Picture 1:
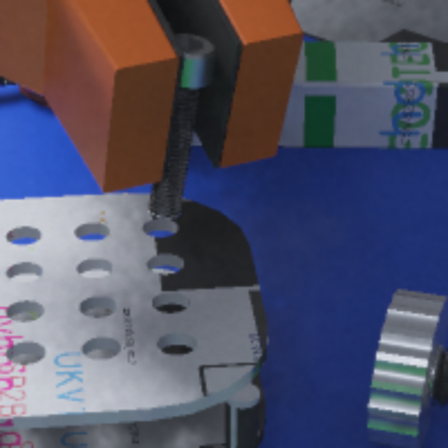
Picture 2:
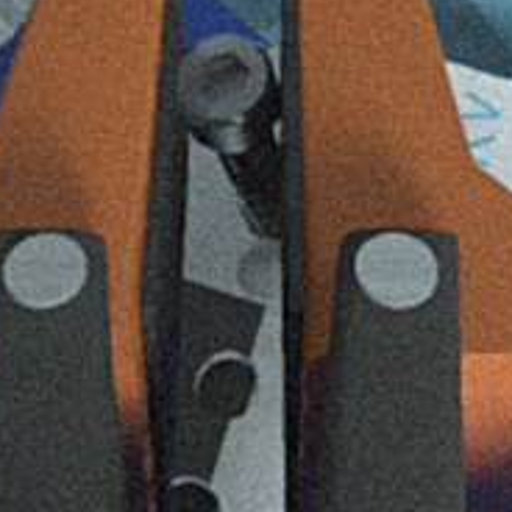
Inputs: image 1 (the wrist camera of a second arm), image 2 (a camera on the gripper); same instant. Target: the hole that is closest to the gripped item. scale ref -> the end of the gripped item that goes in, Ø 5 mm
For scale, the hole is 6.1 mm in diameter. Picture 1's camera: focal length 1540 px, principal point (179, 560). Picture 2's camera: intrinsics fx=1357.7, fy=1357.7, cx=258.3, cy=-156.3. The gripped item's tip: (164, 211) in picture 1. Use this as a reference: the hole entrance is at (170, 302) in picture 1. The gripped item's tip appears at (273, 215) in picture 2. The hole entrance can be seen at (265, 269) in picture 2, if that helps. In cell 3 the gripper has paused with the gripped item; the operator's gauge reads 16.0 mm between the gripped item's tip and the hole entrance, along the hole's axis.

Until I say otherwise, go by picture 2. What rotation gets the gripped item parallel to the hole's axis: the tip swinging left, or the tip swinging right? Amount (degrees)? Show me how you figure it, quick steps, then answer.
Tip at (273, 215)
20 mm back along its center line: (235, 114)
If it were straight, that would be at (275, 124)
The difference has a component of 40.5 px left
At about 13.05 px/mm, that's 40.5 / 13.05 = 3.1 mm
Its back end leans asin(3.1 / 20) = 9° that way, so its tip points right
Answer: 9° left
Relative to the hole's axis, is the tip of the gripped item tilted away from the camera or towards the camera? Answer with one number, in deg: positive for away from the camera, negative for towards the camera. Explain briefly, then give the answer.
Tip at (273, 215)
20 mm back along its center line: (235, 114)
If it were straight, that would be at (275, 124)
The difference has a component of 10.6 px away from the camera
At about 12.21 px/mm, that's 10.6 / 12.21 = 0.9 mm
Its back end leans asin(0.9 / 20) = 3° that way, so its tip points towards the camera
Answer: -3
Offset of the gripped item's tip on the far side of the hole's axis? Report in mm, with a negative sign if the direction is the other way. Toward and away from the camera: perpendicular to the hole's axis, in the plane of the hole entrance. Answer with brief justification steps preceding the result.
Picture 2: tip at (273, 215), hole at (265, 269)
Picture 1: tip at (164, 211), hole at (170, 302)
Let g be the gap along the axis, d the offset away from picture 2's camera, and s the offset to the right in picture 2
s ≈ 0.6 mm
In picture 2 it looks 4.5 mm out along the axis: 0.3 g + 0.95 d - 0.01 s = 4.5
In picture 1 it looks 13.5 mm out along the axis: 0.84 g - 0.51 d - 0.19 s = 13.5
Solving: g = 16.0 mm, d = -0.3 mm
Answer: -0.3
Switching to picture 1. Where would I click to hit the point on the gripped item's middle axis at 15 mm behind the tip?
(178, 118)
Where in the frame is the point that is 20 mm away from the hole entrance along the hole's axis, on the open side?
(168, 187)
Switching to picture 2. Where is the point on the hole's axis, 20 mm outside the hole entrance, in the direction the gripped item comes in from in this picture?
(266, 195)
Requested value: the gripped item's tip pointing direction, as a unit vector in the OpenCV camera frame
[0.15, 0.60, 0.78]
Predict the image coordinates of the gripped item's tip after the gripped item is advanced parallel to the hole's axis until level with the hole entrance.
(272, 272)
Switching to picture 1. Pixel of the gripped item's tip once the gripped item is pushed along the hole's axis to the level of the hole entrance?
(166, 302)
